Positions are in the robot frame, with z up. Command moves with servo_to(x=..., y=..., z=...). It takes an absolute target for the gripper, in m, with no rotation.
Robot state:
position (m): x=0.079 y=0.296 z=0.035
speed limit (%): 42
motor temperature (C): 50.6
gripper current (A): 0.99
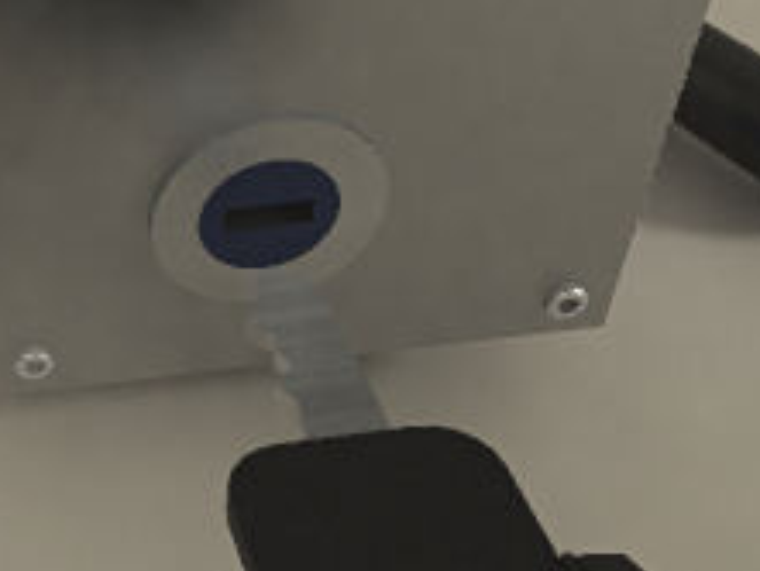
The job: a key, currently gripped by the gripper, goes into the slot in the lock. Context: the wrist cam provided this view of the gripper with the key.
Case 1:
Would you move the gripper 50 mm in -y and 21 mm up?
servo_to(x=0.079, y=0.246, z=0.056)
